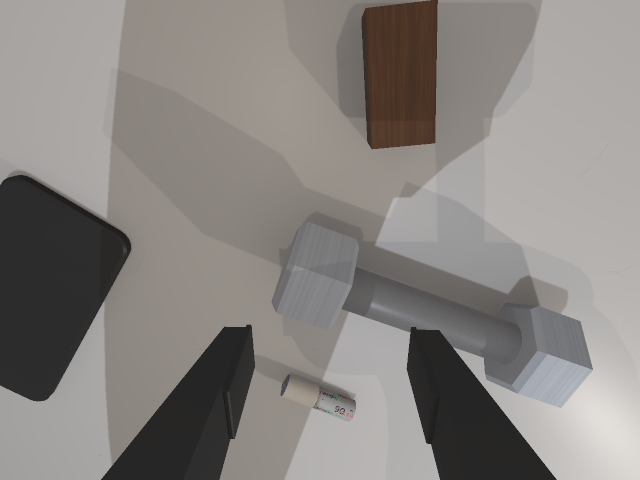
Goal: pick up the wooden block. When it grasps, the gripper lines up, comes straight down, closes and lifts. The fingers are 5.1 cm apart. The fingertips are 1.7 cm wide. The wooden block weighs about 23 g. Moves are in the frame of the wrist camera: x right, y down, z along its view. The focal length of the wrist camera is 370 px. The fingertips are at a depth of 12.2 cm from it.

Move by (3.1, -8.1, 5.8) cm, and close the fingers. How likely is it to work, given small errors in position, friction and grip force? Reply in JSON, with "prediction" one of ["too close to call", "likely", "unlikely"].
{"prediction": "likely"}

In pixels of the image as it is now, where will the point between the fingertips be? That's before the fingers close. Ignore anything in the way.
(391, 146)

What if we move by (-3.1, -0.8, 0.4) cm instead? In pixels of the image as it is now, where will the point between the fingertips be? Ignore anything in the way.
(239, 319)

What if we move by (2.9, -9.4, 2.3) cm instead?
(401, 89)

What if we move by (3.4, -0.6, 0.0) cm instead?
(432, 328)

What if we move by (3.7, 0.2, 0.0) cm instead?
(441, 352)

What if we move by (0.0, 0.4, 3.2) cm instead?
(328, 334)

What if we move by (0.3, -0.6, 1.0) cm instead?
(338, 322)
